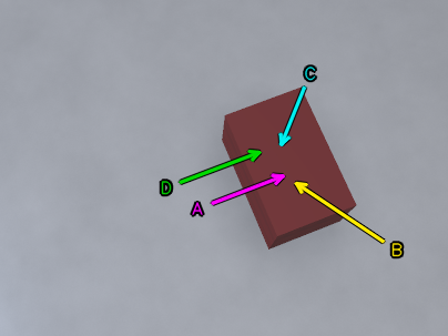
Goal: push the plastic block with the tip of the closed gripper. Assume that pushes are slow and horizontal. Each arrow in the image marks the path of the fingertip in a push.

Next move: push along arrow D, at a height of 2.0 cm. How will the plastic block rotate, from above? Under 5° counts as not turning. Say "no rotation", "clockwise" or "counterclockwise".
clockwise
